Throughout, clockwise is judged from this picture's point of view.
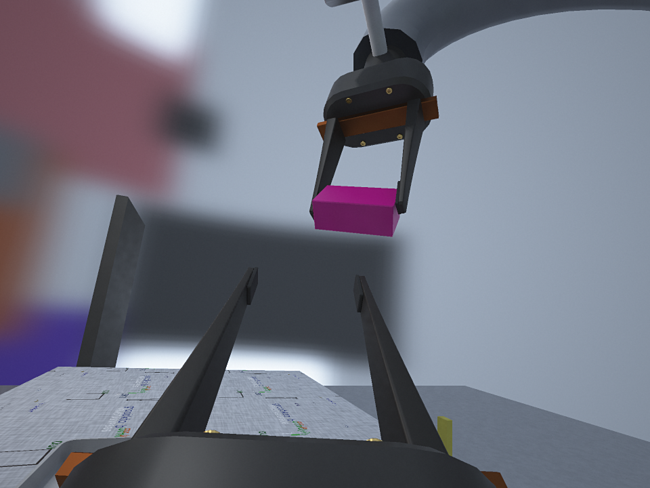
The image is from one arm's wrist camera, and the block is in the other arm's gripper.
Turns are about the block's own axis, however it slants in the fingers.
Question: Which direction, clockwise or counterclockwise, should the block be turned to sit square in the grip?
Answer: counterclockwise
